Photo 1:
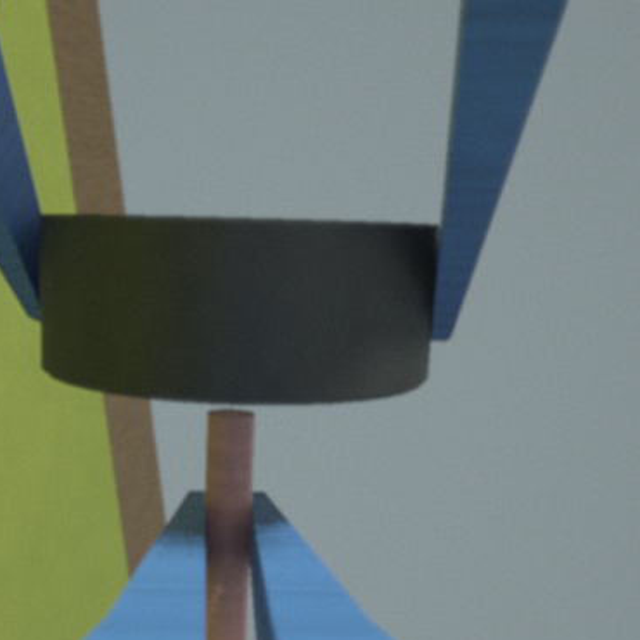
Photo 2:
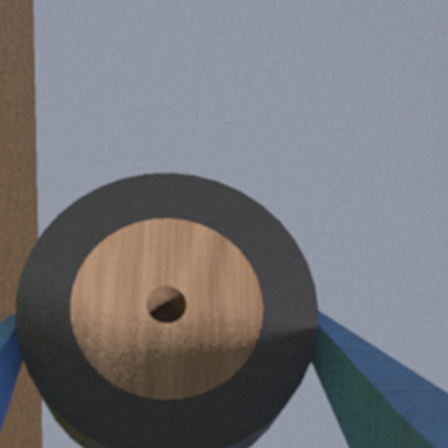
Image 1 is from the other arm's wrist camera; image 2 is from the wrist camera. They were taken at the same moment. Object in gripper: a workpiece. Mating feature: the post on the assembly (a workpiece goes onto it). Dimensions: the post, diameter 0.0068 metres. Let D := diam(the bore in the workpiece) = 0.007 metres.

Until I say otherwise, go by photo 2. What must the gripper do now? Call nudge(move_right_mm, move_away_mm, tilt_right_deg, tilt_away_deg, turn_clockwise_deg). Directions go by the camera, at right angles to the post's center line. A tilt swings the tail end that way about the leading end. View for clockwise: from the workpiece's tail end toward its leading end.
nudge(0.0, 0.0, 0, 0, 0)
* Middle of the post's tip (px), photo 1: (231, 413)
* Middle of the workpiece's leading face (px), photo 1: (232, 371)
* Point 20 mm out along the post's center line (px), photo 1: (236, 267)
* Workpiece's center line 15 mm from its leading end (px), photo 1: (236, 261)
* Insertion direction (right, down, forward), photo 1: [-0.03, 0.98, 0.20]
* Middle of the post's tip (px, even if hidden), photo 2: (163, 349)
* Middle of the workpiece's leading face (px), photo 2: (164, 340)
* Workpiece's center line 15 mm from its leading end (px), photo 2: (165, 315)
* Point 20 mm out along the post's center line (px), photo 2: (165, 316)
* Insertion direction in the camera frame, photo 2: [0.00, 0.39, 0.92]
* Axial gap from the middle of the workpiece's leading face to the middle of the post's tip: 5.9 mm
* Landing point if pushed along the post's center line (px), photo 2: (163, 349)
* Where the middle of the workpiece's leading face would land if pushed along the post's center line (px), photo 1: (231, 413)

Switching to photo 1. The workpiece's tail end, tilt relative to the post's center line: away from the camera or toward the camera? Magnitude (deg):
0°

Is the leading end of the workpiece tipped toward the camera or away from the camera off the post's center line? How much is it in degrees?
0°
